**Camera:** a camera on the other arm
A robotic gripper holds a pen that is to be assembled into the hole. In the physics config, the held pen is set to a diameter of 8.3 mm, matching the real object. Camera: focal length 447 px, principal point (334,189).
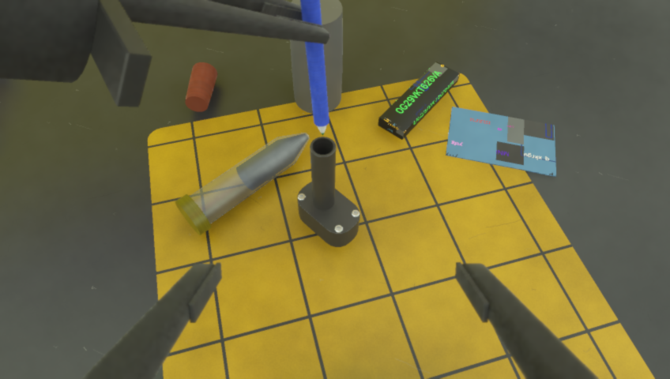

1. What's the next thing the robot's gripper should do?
Tilt the pen's tail end 3° to the right and 5° nearer to the camera, pivoting on its lower end. Then slide it straight in.
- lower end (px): (322,134)
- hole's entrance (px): (322,146)
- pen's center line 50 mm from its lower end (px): (315,59)
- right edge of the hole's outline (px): (333,146)
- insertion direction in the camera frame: [-0.01, 0.55, 0.84]
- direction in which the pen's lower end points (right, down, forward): [0.05, 0.62, 0.79]
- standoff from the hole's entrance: 9.0 mm
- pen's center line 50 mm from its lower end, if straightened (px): (321,65)
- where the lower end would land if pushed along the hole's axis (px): (322,144)
